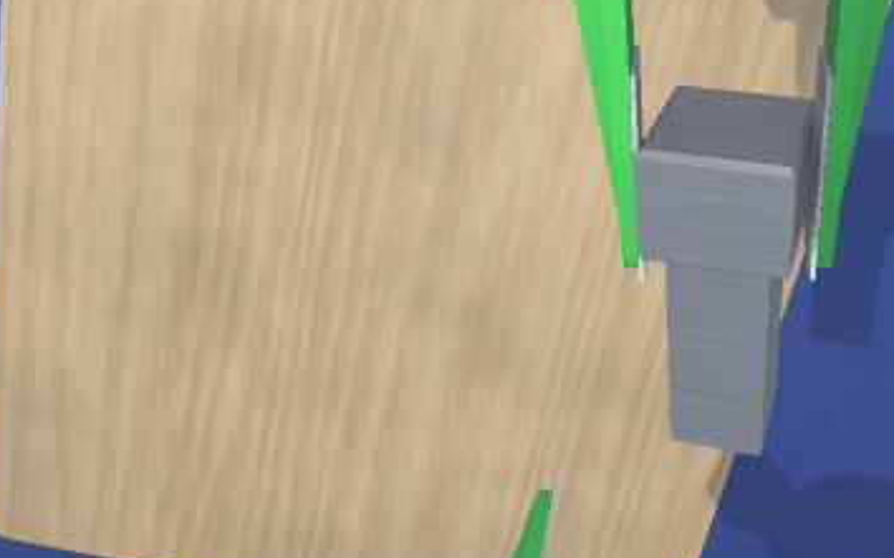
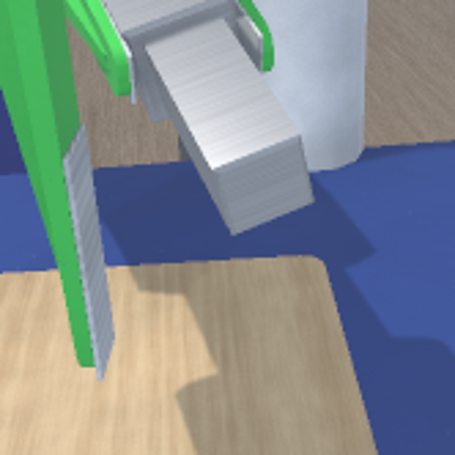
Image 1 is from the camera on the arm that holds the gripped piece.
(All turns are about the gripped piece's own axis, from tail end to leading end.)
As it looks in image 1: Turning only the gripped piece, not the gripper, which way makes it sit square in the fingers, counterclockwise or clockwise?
counterclockwise
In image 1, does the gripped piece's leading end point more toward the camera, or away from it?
away
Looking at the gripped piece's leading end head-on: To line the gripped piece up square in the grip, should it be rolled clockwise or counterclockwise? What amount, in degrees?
13 degrees clockwise
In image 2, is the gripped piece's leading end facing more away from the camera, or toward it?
toward
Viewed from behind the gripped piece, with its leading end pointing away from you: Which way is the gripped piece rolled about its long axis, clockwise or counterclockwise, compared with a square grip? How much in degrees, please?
13 degrees clockwise
